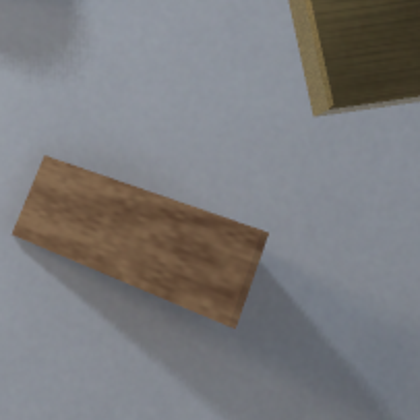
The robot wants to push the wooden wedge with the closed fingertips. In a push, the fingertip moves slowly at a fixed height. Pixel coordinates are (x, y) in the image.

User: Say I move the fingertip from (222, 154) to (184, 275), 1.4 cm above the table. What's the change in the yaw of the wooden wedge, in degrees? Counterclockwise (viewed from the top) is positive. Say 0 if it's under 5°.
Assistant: -30
